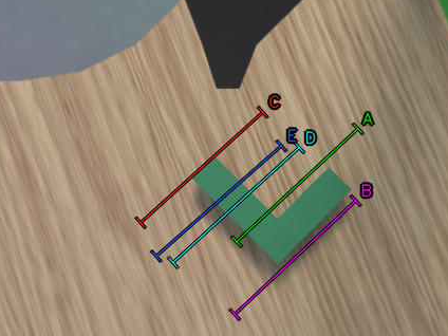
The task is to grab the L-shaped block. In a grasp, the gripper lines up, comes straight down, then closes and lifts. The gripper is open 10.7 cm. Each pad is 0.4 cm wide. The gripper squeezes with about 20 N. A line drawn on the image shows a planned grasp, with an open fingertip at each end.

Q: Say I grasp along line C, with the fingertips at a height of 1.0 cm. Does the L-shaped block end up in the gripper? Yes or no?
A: No
